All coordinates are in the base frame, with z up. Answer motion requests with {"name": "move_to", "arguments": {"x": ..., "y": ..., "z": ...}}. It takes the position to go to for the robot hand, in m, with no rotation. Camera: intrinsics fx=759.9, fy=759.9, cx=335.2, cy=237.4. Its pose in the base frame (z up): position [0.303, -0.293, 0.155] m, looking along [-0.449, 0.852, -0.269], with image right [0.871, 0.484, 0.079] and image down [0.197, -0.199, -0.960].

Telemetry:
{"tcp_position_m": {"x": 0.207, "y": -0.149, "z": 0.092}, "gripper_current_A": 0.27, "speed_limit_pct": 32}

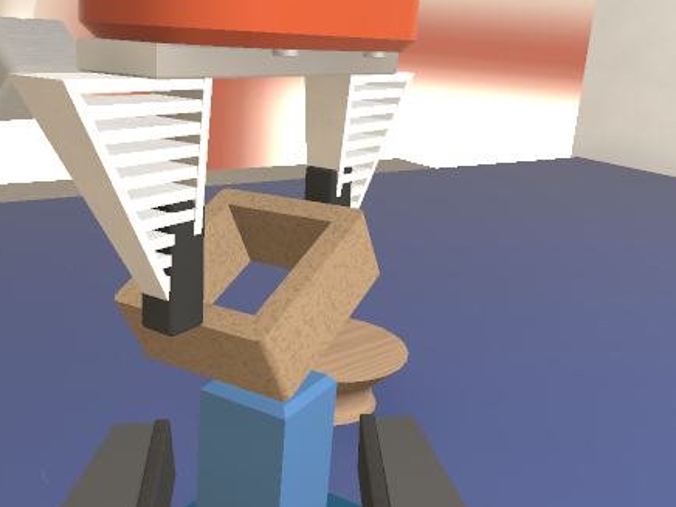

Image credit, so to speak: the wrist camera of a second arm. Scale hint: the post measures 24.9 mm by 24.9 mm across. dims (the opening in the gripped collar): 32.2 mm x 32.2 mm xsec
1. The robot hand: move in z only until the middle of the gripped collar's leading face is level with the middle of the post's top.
{"name": "move_to", "arguments": {"x": 0.207, "y": -0.149, "z": 0.075}}

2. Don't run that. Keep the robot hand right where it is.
{"name": "move_to", "arguments": {"x": 0.207, "y": -0.149, "z": 0.092}}
